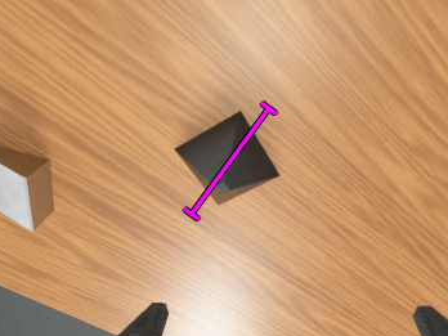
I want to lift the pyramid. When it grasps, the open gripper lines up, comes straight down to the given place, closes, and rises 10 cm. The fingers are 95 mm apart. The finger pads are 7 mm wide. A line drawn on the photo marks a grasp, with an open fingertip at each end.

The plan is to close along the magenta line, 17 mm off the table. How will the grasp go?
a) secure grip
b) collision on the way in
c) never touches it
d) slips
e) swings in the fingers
d
